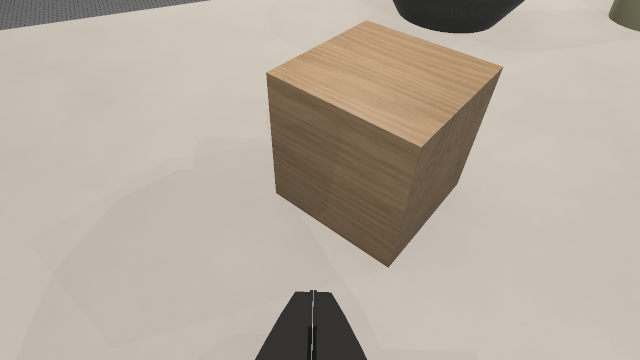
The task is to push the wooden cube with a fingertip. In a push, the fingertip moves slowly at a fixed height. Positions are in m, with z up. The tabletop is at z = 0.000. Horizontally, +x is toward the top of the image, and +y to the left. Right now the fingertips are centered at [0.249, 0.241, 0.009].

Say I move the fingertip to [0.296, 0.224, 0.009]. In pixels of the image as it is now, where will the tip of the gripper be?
[353, 207]

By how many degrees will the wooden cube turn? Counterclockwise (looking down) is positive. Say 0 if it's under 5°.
0
